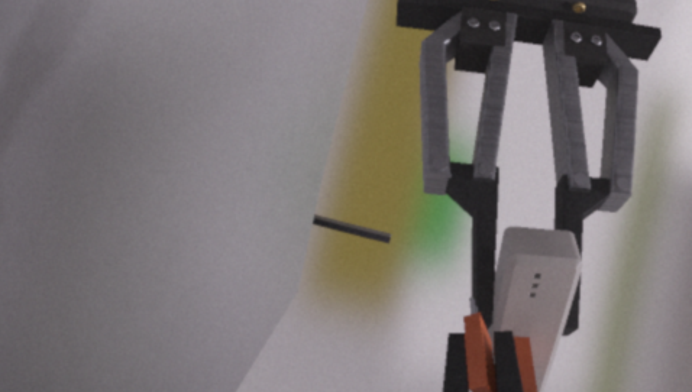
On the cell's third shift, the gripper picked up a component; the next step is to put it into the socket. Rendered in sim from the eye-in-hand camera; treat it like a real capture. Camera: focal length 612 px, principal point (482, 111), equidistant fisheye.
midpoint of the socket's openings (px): (534, 286)
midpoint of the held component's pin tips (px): (474, 307)
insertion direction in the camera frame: [-0.04, -0.38, 0.92]
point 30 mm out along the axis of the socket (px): (548, 362)
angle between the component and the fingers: 4.4°
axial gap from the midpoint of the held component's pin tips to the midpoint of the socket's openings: 0.4 mm
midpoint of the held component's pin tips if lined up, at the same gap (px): (534, 287)
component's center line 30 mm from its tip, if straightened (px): (479, 385)
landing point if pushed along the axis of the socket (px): (474, 306)

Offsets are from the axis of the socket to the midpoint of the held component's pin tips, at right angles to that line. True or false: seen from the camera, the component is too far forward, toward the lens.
False

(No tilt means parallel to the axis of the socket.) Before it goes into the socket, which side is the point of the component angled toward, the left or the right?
It's angled toward the left.

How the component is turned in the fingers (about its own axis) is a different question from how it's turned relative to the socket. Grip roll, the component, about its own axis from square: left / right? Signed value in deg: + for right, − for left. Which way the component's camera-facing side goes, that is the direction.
-14.5

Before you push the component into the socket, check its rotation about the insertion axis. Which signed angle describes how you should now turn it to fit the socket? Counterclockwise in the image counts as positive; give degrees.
-24.7°

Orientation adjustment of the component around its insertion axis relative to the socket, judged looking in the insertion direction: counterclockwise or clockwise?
clockwise

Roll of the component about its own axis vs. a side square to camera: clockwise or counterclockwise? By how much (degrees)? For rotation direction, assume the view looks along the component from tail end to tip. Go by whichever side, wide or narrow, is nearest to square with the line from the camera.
counterclockwise, 12.1°

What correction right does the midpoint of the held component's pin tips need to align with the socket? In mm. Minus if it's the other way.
17.3

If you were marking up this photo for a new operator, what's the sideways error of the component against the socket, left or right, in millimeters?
Left, 17.3 mm
